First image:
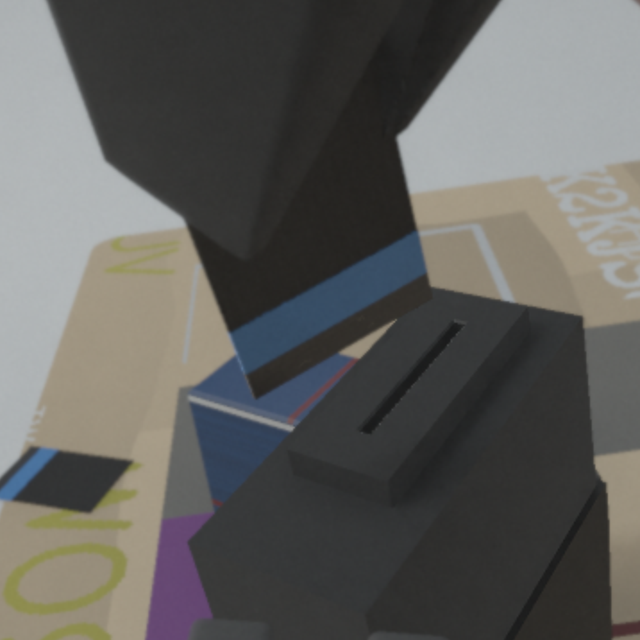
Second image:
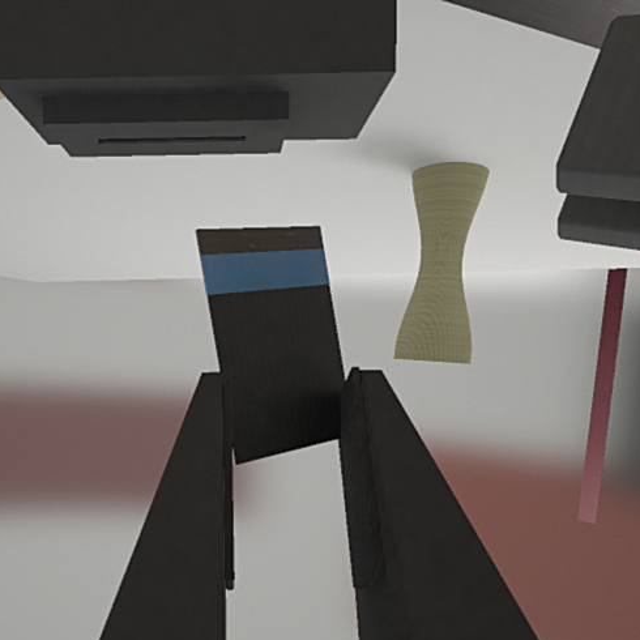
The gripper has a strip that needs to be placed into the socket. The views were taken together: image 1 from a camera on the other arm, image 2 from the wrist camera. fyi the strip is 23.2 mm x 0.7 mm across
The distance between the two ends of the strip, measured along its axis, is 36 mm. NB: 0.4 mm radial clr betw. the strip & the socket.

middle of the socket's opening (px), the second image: (171, 140)
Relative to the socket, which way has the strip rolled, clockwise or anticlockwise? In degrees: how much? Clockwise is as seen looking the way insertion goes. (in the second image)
clockwise, 28 degrees
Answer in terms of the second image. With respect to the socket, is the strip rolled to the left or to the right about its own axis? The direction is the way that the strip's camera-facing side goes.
right
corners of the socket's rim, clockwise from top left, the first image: (454, 320), (464, 322), (370, 432), (359, 429)
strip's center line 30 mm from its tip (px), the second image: (292, 412)
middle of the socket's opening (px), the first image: (414, 373)
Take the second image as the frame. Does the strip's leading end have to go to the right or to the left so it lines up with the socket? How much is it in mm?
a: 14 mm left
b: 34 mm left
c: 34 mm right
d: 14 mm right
a
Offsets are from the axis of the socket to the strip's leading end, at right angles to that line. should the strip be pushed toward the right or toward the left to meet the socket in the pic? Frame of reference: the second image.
toward the left
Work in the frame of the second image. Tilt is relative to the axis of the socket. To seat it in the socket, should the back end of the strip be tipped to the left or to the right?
left
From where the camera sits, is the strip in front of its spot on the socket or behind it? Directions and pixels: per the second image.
in front
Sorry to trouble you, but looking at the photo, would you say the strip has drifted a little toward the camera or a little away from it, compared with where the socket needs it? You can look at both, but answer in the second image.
toward
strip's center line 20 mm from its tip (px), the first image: (302, 204)
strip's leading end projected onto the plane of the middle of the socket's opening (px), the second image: (260, 134)
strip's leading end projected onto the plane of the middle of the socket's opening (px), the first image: (366, 446)
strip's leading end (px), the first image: (345, 346)
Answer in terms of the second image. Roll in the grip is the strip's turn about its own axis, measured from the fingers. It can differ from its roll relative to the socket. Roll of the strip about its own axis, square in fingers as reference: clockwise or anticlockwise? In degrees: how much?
clockwise, 27 degrees
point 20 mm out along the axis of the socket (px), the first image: (390, 237)
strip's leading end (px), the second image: (261, 227)
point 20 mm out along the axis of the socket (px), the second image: (173, 265)
